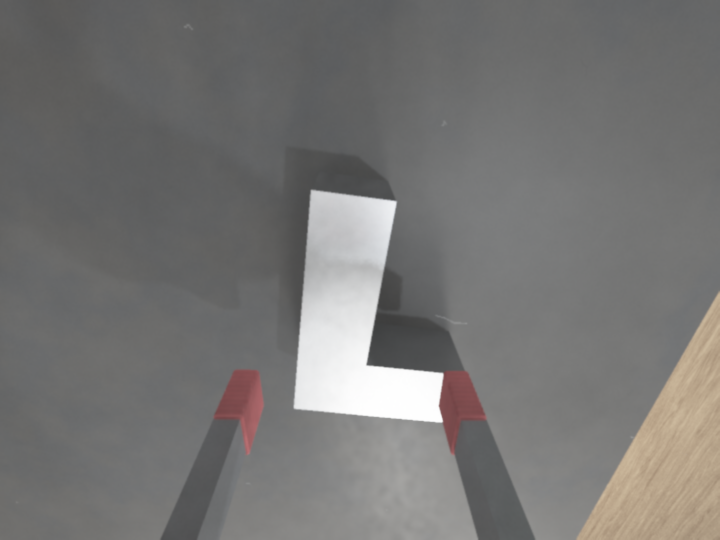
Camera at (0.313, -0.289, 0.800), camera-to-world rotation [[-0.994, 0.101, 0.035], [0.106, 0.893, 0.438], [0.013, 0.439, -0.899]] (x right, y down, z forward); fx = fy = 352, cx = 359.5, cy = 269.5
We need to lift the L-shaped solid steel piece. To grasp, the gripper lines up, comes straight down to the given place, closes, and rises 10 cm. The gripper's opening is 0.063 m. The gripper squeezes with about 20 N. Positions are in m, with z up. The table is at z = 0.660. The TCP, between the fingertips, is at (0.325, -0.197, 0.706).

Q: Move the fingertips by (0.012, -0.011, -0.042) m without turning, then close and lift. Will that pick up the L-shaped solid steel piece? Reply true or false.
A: true
